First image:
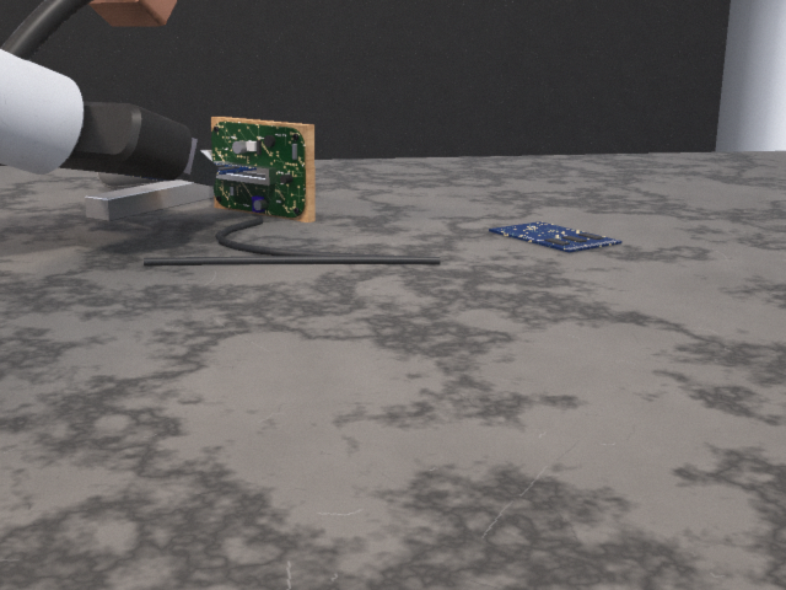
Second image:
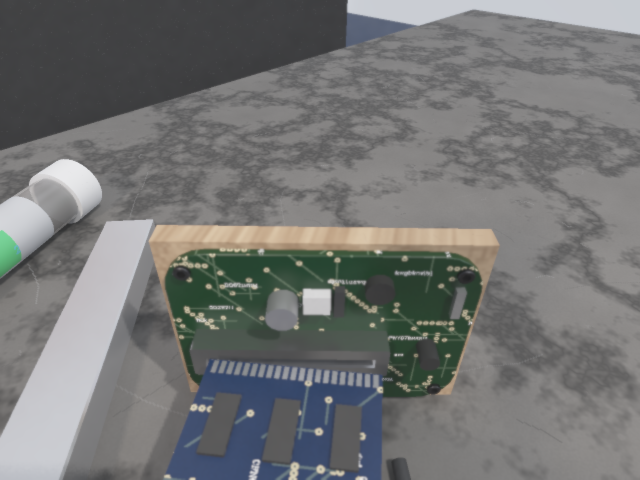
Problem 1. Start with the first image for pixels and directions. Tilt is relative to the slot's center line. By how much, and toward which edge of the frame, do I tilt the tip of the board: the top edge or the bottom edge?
2° toward the top edge

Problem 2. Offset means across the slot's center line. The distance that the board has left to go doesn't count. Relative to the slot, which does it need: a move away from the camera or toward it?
away

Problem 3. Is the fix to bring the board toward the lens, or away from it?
Away from the lens, 2.6 mm.

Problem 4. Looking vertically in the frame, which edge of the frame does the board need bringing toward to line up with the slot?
The bottom edge

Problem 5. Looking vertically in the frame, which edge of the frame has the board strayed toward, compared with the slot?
The top edge

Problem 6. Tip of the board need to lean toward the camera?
No
